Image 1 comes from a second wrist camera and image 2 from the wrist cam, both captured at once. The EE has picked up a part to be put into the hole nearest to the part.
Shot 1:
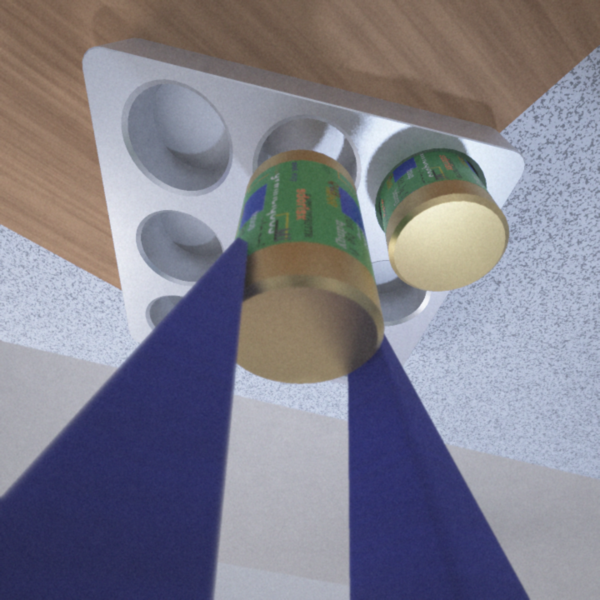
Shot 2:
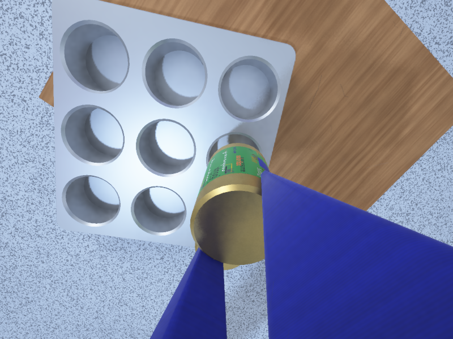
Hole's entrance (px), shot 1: (306,174)
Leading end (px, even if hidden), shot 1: (301,202)
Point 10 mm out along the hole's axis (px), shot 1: (304,182)
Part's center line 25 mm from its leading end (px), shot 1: (300,239)
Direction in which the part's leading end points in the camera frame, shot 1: [0.00, -0.71, 0.70]
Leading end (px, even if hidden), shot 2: (237,171)
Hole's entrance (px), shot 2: (235,161)
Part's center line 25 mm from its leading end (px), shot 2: (237,185)
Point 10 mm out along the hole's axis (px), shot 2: (235,164)
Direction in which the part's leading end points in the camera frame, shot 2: [0.03, -0.37, 0.93]
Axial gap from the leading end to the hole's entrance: 28.8 mm
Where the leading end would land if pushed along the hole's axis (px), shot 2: (234,161)
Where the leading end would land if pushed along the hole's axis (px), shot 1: (307,174)

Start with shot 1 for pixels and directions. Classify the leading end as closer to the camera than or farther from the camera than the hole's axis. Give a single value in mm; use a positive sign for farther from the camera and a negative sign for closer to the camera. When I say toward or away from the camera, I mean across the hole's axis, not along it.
0.3

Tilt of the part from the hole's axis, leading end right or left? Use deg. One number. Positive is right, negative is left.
-6

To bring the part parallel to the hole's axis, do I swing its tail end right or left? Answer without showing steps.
Left

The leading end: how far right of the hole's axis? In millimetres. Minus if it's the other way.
0.4

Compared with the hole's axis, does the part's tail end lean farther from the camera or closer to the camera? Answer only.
Farther
